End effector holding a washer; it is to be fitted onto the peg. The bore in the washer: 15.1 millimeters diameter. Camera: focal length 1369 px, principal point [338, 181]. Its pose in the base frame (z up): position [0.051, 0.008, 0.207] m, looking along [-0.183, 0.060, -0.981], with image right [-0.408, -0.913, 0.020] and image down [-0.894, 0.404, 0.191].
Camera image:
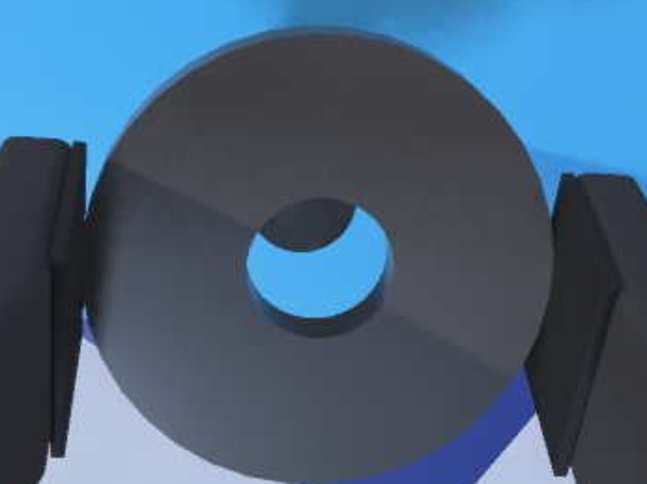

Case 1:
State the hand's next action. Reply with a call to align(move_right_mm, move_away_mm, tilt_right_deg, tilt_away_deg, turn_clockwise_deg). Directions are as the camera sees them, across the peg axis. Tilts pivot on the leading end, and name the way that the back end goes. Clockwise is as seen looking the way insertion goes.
align(0.0, -0.6, 1, 0, 0)
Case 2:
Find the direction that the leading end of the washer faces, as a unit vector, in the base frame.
[0.09, 0.04, -1.00]
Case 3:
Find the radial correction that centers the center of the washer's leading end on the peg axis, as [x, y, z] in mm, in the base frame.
[0.6, -0.1, 0.0]
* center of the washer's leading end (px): [316, 251]
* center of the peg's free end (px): [302, 200]
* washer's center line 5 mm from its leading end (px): [319, 266]
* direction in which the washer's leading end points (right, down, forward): [-0.09, -0.26, 0.96]
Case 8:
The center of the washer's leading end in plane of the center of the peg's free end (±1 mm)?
no
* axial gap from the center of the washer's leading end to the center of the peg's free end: 18.7 mm
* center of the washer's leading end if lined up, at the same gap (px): [314, 246]
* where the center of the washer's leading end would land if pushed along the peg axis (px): [303, 204]
